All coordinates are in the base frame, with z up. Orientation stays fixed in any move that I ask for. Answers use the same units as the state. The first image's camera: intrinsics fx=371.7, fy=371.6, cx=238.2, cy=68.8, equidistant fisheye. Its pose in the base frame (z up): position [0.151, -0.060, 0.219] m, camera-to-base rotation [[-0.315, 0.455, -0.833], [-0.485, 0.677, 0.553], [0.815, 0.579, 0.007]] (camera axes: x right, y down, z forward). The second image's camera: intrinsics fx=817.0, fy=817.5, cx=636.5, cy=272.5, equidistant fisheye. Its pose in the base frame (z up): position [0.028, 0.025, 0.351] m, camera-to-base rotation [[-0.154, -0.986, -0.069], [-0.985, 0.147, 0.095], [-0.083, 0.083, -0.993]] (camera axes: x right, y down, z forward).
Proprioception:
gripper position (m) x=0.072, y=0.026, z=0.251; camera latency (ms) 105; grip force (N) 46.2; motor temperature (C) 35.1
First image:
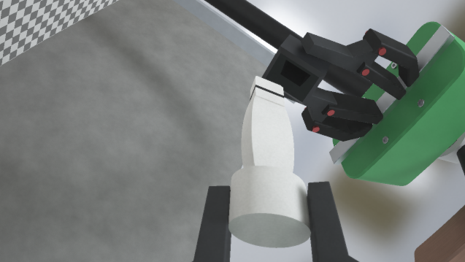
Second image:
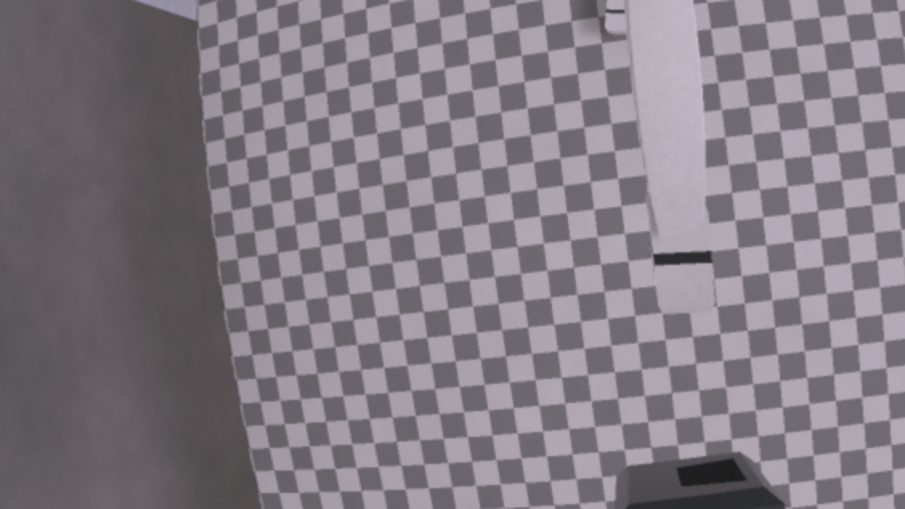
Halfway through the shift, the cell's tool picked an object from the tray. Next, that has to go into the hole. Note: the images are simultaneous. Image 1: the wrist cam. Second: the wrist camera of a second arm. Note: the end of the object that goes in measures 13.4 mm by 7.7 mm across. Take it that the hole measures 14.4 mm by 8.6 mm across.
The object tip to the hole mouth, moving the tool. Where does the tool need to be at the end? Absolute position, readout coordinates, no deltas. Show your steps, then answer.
Now at x=0.072, y=0.026, z=0.251
Move by x=-0.023, y=0.000, z=0.010
x: 0.072 - 0.023 = 0.049
y: 0.026 + 0.000 = 0.026
z: 0.251 + 0.010 = 0.261
Answer: x=0.049, y=0.026, z=0.261
